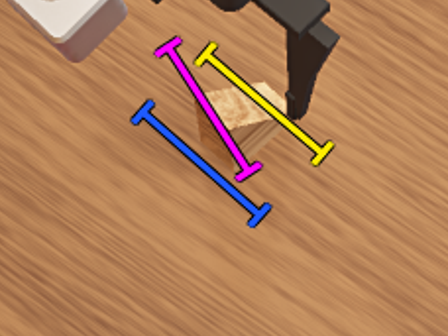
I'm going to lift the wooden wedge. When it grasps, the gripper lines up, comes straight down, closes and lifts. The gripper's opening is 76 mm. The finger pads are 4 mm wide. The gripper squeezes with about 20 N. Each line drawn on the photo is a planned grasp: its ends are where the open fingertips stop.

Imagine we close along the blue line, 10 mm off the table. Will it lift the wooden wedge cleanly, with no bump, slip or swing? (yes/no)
no
